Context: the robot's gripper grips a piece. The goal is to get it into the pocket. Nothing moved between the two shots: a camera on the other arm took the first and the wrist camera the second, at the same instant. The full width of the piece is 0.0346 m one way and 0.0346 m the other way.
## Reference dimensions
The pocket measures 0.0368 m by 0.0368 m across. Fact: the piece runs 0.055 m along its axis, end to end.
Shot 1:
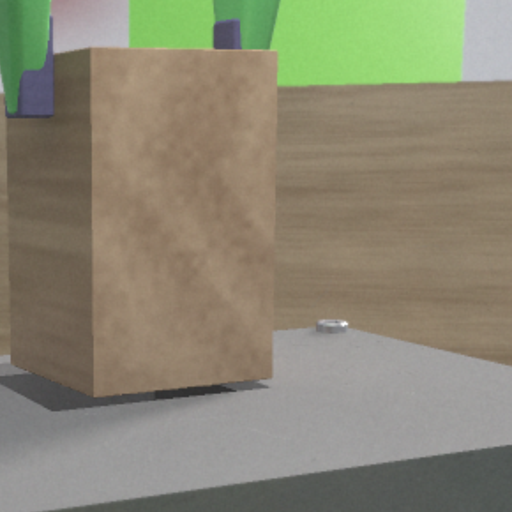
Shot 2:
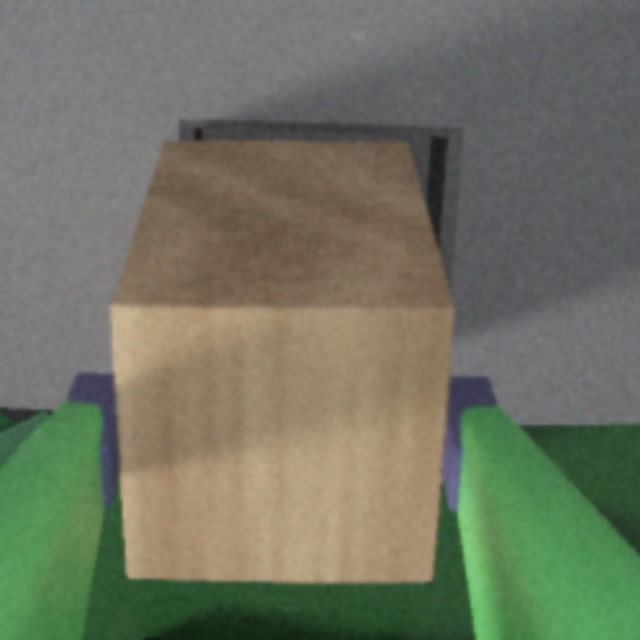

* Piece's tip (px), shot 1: (136, 371)
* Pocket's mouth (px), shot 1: (112, 376)
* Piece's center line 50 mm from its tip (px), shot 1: (135, 88)
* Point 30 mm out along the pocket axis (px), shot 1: (111, 208)
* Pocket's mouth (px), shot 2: (316, 256)
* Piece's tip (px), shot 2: (285, 253)
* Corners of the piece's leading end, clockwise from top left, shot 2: (164, 139), (407, 142), (397, 358), (170, 356)
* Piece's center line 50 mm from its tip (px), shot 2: (281, 429)
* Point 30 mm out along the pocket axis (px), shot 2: (321, 345)
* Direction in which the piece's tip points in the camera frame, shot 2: [0.01, -0.31, 0.95]
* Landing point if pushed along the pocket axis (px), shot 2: (285, 252)
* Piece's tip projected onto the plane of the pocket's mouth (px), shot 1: (136, 374)
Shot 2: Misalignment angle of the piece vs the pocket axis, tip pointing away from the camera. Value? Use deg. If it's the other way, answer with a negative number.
-1
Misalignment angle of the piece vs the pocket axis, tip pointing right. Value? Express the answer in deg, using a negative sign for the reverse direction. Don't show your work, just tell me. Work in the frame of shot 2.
0
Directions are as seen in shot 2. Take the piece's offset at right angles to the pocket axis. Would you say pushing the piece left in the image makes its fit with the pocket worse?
Yes
